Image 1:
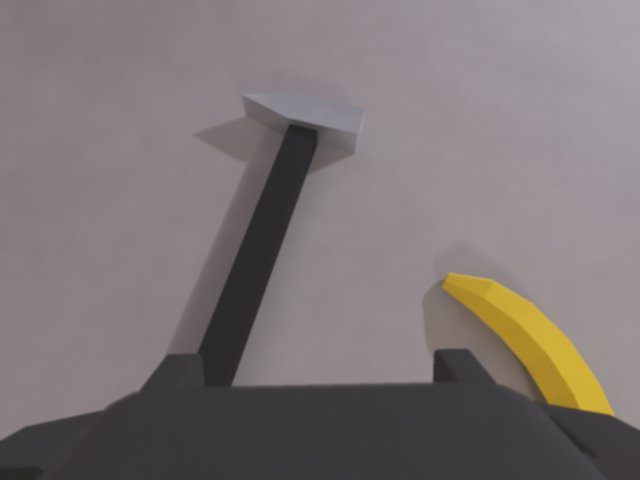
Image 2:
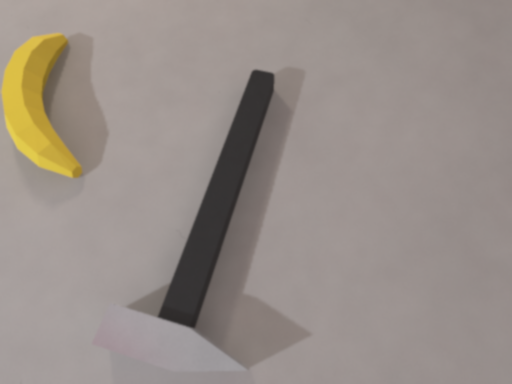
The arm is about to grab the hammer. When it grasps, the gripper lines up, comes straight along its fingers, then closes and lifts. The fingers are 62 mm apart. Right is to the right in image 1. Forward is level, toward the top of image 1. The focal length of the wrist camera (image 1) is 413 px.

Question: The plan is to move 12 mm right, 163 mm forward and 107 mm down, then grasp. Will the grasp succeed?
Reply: No.

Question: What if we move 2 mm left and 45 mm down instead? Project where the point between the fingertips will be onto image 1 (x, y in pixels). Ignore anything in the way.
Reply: (312, 389)

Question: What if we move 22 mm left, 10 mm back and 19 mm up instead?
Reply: (218, 414)
